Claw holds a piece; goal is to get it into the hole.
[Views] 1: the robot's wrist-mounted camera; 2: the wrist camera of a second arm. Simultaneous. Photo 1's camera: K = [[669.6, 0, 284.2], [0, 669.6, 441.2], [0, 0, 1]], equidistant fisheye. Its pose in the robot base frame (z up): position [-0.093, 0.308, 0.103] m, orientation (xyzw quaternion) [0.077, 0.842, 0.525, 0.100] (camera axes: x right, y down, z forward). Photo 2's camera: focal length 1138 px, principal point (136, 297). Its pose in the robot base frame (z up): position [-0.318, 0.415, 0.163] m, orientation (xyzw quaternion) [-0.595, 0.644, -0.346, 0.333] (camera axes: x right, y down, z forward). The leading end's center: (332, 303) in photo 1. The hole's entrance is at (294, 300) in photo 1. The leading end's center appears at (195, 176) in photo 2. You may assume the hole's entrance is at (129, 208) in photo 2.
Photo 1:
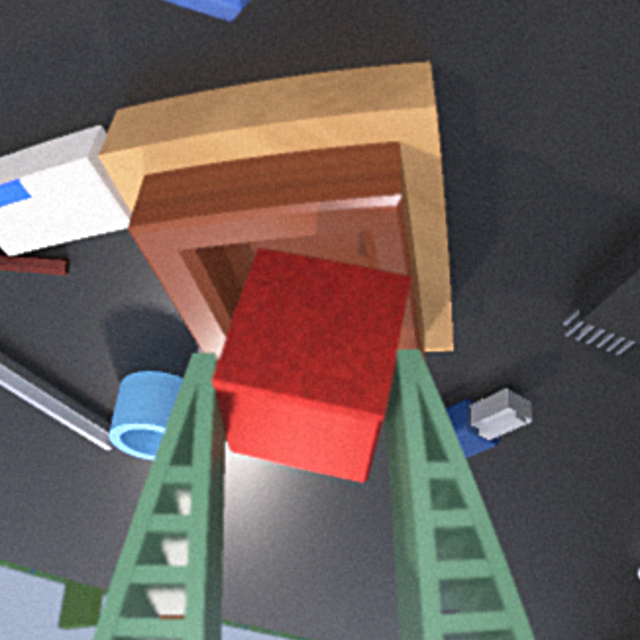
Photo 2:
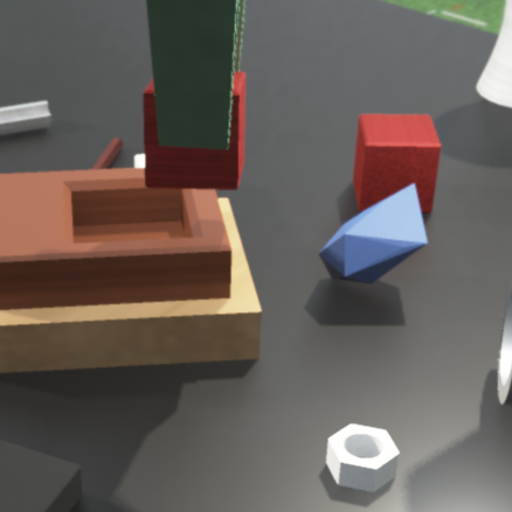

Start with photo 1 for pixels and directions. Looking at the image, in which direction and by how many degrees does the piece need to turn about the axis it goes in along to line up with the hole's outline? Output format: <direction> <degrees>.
counterclockwise 12
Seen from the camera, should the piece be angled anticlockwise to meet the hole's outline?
Yes
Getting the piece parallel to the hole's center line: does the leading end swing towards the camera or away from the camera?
away
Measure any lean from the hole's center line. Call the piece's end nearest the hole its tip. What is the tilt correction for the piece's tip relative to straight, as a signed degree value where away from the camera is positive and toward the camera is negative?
+2°
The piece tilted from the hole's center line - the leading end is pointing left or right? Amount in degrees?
right, 9°
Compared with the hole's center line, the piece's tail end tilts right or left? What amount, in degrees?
left, 9°
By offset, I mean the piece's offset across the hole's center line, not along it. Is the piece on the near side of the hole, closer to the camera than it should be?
Yes
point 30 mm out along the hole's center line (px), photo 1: (279, 449)
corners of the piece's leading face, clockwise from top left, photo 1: (264, 248), (406, 275), (390, 352), (270, 327)
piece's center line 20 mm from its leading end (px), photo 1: (301, 420)
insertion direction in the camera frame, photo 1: [0.09, -0.90, 0.43]
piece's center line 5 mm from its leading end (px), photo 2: (195, 155)
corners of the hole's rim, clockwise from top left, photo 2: (70, 184), (181, 179), (194, 233), (73, 239)
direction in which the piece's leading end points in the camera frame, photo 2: [0.02, 0.92, 0.39]
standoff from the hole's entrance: 13.3 mm
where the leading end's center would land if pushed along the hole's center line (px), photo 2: (195, 225)
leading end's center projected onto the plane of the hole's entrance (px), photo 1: (336, 238)
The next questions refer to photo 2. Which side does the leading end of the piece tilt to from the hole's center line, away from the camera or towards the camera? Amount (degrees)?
towards, 9°
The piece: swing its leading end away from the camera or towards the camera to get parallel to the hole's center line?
away
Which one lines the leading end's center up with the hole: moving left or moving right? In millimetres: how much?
left, 16.2 mm
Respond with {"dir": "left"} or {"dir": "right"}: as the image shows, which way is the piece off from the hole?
{"dir": "right"}
